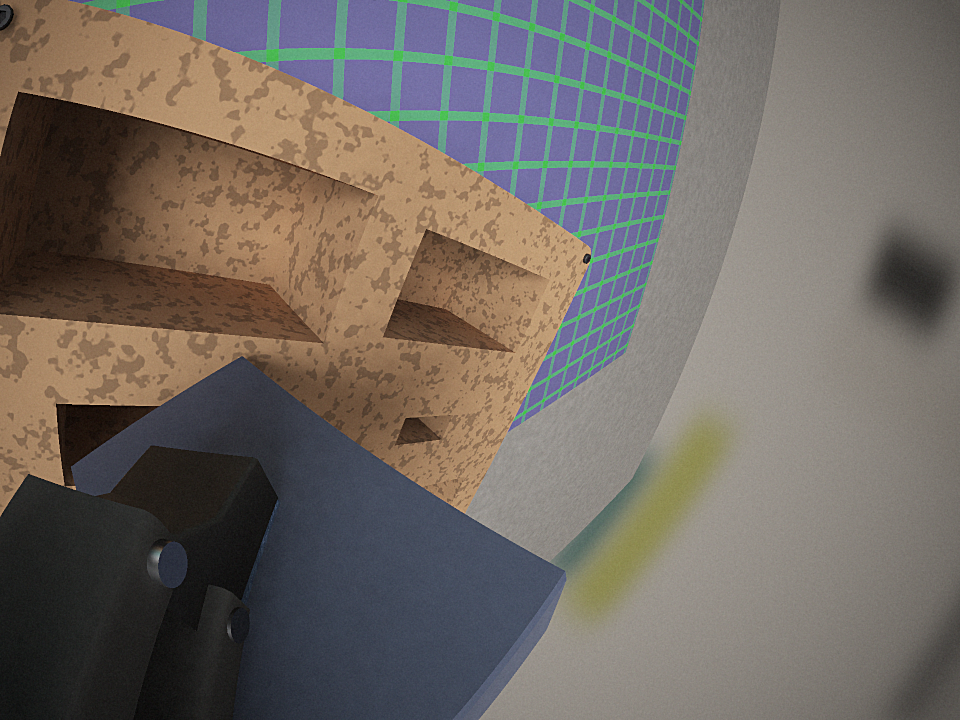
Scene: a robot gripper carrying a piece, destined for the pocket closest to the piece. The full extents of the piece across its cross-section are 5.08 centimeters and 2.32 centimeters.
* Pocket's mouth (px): (153, 446)
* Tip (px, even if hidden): (175, 443)
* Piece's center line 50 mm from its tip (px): (281, 584)
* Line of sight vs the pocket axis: 39°
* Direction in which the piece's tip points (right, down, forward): [-0.81, -0.34, 0.48]
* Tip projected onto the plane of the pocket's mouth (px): (170, 428)
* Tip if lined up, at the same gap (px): (157, 463)
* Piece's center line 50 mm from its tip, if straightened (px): (247, 620)
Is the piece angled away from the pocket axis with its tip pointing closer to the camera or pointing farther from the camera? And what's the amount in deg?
Farther, 6°
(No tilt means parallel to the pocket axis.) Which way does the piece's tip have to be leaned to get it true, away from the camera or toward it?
Toward
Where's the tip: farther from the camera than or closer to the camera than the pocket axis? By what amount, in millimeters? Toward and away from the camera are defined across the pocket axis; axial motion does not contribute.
Closer, 4.4 mm
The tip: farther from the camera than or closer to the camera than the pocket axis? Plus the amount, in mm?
Closer, 4.4 mm
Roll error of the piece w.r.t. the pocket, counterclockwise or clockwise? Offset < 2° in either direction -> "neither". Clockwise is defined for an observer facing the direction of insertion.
Counterclockwise
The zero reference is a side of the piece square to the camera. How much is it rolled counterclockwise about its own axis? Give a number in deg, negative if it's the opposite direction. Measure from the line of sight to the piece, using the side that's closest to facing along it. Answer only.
-1
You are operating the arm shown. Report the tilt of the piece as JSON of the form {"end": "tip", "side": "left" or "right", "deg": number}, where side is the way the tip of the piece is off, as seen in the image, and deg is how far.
{"end": "tip", "side": "left", "deg": 9}
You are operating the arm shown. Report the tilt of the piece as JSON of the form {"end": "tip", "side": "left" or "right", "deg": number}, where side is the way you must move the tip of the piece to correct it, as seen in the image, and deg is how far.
{"end": "tip", "side": "right", "deg": 9}
